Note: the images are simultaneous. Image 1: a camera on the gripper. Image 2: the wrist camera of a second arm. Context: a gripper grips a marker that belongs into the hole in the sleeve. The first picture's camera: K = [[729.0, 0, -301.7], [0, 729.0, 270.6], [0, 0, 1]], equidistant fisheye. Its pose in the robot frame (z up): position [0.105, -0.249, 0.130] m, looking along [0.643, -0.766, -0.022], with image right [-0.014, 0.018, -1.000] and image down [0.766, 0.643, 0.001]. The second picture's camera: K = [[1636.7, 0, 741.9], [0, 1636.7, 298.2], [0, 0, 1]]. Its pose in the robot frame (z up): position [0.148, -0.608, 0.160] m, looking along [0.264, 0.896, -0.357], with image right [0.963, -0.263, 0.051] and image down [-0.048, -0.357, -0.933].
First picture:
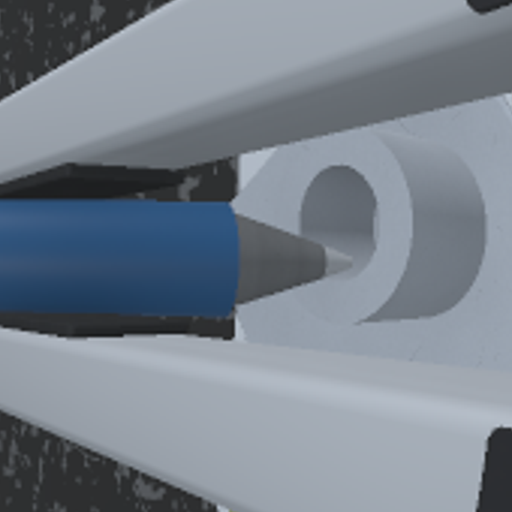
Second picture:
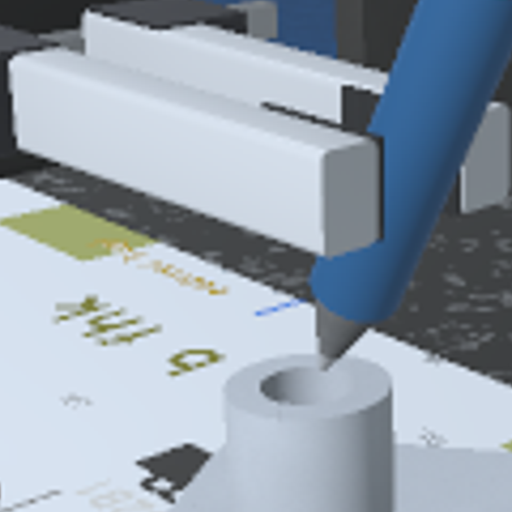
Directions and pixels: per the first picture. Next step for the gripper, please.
Tilt the marker's rear end 29° toward the camera, pivoting on its leading end. Move the marker 5.9 mm up in the image and 3.4 mm away from the camera. Then slide it straight in.
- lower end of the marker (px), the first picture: [350, 262]
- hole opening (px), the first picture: [337, 223]
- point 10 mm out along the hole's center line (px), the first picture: [300, 221]
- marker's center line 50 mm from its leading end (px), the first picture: [51, 256]
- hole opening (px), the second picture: [308, 385]
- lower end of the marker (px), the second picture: [322, 368]
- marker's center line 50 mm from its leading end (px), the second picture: [402, 178]
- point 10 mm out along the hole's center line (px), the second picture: [306, 336]
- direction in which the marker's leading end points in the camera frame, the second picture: [-0.43, 0.69, 0.58]
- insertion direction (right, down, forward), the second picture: [-0.05, 0.93, 0.36]
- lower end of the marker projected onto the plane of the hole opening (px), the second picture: [322, 371]
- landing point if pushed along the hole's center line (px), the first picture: [352, 262]
